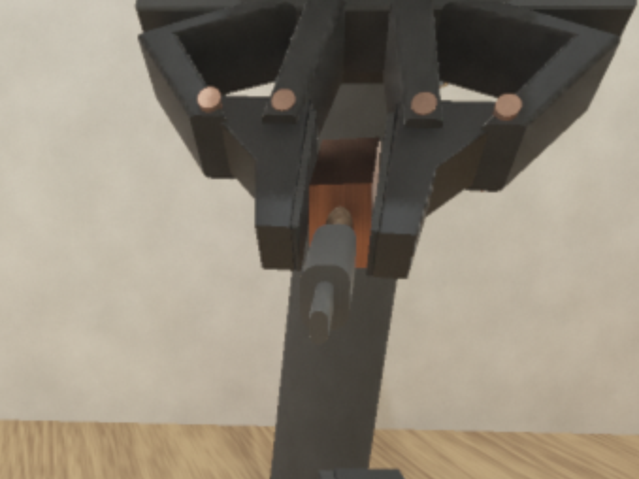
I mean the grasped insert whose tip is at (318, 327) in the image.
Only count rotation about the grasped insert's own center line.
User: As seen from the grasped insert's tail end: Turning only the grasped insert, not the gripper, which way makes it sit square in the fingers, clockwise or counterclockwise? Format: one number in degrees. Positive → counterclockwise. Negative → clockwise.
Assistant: 5
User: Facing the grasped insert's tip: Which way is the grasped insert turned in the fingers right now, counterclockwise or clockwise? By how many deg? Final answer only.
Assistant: Counterclockwise, 5°
